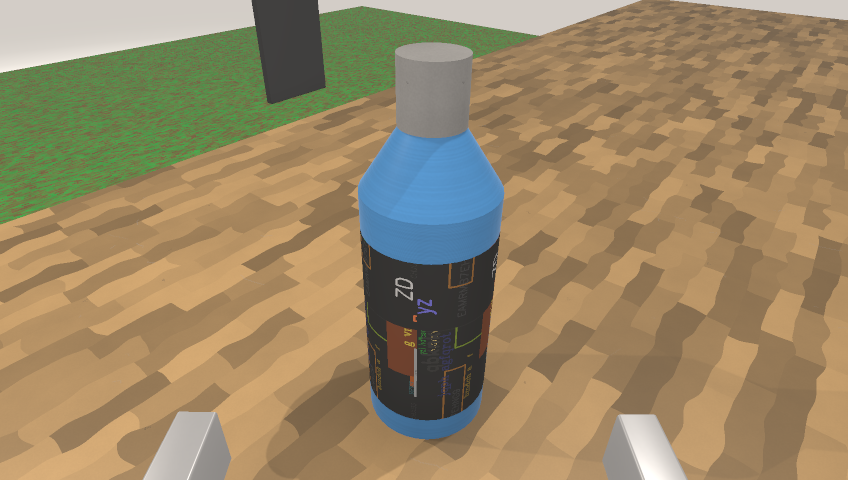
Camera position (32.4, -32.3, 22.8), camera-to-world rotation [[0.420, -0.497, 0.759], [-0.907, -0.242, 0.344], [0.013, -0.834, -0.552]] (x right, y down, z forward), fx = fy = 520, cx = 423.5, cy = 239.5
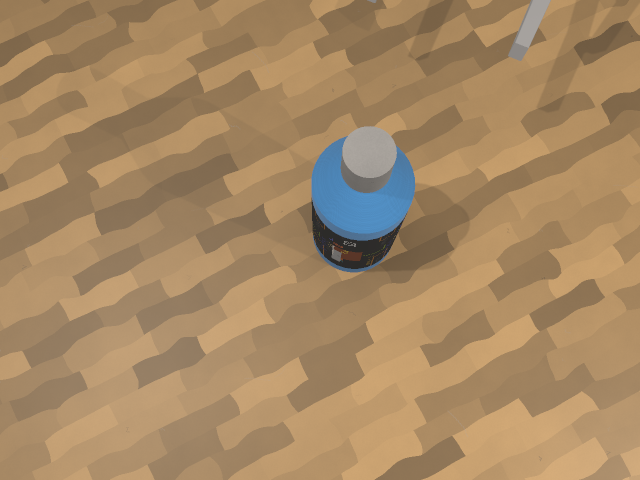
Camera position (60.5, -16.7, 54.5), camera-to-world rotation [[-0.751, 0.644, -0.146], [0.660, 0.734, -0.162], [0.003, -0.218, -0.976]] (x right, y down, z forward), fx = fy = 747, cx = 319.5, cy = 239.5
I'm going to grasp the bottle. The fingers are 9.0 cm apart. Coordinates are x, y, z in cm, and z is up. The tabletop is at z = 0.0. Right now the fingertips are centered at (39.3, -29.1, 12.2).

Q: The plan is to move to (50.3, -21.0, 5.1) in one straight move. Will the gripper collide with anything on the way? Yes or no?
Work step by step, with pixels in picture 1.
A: Path of the gripper's tip: (417, 437) to (368, 299)
Height above the table: 12.2 cm to 5.1 cm
After 11.1 cm, a finger hits the bottle at (479, 307).
Answer: Yes
